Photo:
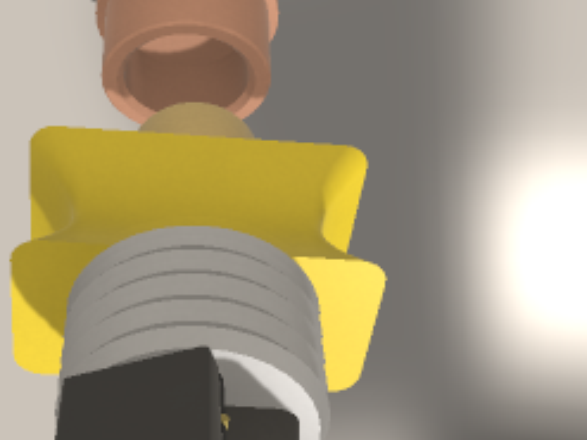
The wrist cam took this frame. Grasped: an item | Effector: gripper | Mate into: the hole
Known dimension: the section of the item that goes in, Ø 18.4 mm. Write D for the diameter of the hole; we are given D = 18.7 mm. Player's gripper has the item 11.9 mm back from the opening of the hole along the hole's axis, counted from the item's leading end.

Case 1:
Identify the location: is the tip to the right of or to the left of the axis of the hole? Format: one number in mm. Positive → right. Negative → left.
1.3
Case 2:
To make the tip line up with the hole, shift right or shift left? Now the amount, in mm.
1.3 mm left
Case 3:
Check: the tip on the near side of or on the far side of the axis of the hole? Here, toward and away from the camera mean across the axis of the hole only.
far side
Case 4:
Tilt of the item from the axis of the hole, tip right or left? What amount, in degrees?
0°
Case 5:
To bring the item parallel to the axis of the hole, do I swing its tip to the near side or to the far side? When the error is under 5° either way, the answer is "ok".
near side
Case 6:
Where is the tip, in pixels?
(194, 152)
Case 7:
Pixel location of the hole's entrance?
(186, 82)
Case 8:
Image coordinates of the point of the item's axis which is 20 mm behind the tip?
(193, 245)
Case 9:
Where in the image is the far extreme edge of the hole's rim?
(185, 122)
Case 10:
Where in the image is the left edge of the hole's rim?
(123, 81)
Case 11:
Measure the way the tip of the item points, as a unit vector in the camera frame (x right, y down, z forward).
[0.02, -0.70, 0.72]
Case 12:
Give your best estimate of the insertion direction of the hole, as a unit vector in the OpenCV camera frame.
[0.02, -0.85, 0.52]
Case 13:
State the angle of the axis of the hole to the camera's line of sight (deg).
49
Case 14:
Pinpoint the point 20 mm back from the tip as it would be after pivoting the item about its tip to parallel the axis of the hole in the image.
(192, 269)
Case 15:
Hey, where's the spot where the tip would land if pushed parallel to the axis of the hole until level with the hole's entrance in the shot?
(194, 88)
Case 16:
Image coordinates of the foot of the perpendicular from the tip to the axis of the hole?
(185, 146)
